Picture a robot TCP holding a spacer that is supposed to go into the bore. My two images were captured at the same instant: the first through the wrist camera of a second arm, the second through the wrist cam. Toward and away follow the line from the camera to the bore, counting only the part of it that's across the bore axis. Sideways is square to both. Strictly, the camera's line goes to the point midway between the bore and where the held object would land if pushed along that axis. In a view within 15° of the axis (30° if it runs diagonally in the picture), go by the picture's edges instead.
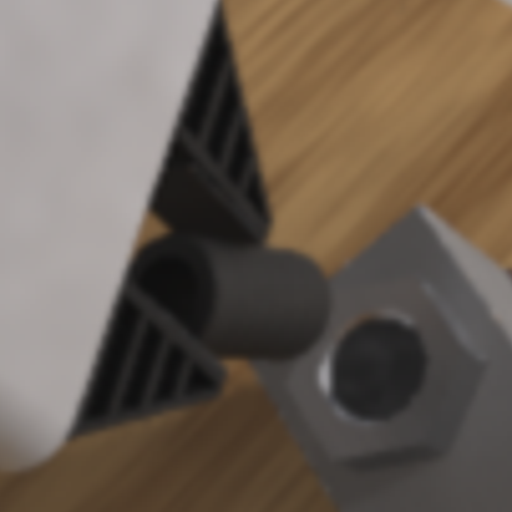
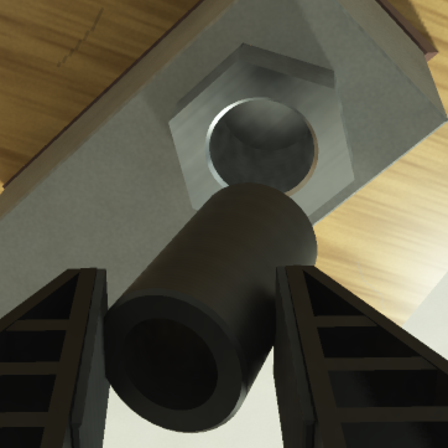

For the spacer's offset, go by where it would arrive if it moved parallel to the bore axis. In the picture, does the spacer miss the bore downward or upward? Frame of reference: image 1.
It misses upward in the picture.

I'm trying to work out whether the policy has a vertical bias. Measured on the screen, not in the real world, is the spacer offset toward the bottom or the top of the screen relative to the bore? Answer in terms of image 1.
Top

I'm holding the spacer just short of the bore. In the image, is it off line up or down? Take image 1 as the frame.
up

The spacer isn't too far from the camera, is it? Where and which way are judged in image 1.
Yes, it is.

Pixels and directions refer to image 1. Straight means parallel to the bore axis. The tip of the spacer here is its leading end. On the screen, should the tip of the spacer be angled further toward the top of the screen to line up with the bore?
No

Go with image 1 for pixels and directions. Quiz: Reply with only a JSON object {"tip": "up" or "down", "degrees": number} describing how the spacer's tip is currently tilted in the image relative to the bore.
{"tip": "up", "degrees": 13}

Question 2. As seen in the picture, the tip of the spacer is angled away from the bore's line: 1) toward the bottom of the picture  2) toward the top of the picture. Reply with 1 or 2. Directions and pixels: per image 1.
2
